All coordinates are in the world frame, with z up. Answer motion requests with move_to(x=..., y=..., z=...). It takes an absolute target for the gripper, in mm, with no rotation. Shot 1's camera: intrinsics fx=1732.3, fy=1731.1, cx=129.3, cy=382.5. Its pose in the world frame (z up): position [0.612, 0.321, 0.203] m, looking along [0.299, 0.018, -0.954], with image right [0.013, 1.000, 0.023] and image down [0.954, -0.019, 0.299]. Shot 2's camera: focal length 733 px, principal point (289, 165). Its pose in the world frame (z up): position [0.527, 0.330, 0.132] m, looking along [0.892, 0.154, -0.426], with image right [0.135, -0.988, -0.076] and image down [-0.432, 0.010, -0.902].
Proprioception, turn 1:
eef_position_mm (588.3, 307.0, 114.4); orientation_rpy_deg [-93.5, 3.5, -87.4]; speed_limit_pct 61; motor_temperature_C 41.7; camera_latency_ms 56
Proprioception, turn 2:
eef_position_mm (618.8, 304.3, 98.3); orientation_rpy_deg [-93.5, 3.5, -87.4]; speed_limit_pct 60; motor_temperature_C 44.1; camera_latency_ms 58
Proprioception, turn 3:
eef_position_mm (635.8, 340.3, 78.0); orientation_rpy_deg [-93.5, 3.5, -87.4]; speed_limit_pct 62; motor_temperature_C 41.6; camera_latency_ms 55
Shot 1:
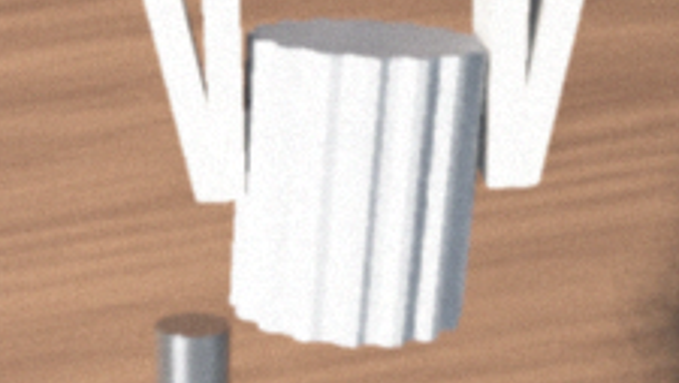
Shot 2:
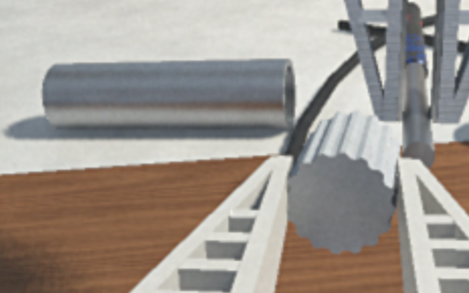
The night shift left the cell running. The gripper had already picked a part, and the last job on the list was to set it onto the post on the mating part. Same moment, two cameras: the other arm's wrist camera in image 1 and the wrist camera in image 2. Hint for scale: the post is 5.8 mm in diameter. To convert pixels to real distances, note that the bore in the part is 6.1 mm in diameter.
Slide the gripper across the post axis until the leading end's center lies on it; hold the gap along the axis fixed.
move_to(x=635.7, y=328.8, z=77.2)
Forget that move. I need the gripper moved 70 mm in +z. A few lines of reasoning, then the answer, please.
Now at (635.8, 340.3, 78.0)
Move by (0.0, 0.0, 70.0)
x: 635.8 + 0.0 = 635.8
y: 340.3 + 0.0 = 340.3
z: 78.0 + 70.0 = 148.0
Answer: move_to(x=635.8, y=340.3, z=148.0)
